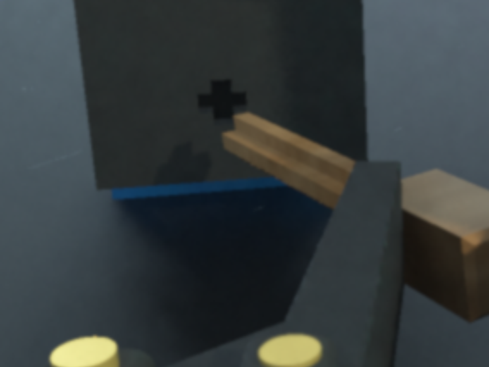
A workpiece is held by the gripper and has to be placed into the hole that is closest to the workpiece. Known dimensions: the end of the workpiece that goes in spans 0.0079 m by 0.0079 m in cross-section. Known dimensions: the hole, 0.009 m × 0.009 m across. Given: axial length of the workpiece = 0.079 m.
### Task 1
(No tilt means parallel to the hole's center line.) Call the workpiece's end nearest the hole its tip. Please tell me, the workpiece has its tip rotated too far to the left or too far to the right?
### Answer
Too far to the left.
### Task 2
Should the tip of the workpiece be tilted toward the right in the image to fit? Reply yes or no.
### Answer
yes
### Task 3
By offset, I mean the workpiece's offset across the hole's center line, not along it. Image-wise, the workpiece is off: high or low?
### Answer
Low
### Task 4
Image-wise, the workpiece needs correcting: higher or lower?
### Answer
Higher
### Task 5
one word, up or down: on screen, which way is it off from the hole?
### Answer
down
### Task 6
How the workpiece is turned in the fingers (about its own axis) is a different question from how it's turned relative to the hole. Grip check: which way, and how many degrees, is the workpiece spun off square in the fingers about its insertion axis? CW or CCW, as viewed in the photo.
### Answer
CCW 6°
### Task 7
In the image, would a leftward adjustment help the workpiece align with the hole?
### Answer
Yes
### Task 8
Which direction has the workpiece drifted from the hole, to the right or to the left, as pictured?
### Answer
It has drifted to the right.
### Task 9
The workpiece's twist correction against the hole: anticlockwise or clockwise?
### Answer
The twist correction is clockwise.
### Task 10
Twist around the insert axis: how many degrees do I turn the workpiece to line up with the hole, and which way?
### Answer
5°, clockwise
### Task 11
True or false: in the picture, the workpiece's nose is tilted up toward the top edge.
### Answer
False
